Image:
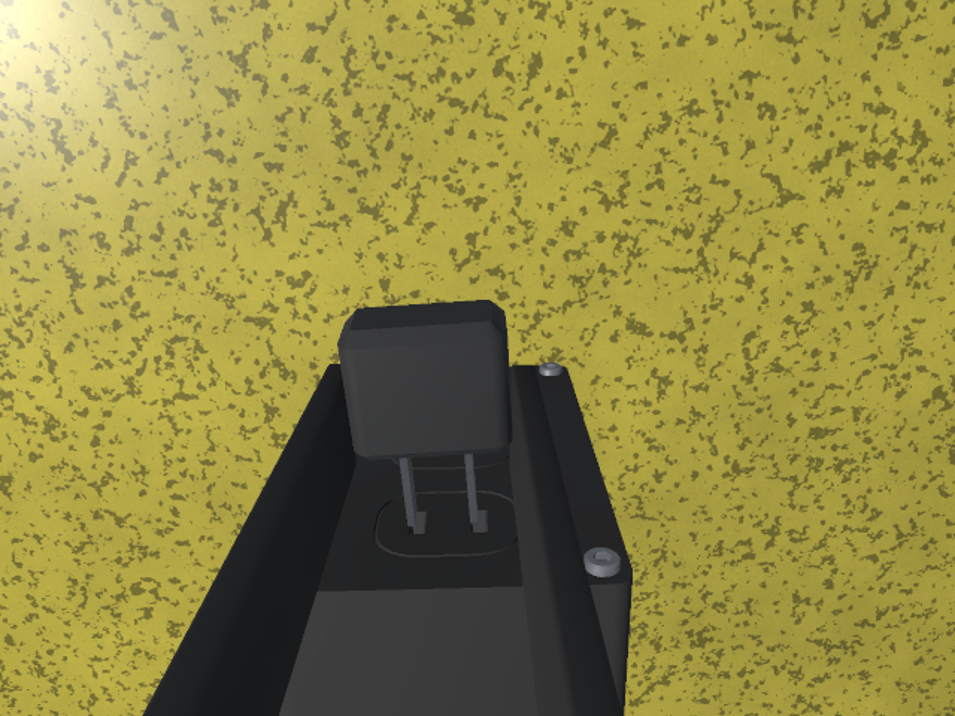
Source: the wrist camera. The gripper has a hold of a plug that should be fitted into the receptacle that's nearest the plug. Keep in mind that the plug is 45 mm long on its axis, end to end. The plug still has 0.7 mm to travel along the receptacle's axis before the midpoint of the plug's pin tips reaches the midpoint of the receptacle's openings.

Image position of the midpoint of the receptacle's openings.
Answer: [448, 521]
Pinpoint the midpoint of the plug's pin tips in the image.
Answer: [443, 516]
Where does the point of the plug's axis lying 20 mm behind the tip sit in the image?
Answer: [434, 433]
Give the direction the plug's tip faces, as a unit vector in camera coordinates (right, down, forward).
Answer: [0.06, 0.90, 0.44]
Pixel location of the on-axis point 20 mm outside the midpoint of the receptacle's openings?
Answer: [444, 434]
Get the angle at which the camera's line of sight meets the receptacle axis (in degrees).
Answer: 57
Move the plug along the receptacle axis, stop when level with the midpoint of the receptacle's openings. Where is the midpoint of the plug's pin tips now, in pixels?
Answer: [443, 519]
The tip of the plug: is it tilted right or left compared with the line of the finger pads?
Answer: Right
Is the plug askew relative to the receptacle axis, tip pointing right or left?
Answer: Right
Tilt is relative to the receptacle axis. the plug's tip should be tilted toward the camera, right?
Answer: yes
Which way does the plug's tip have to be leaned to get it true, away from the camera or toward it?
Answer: Toward
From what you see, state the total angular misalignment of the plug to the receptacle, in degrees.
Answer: 5
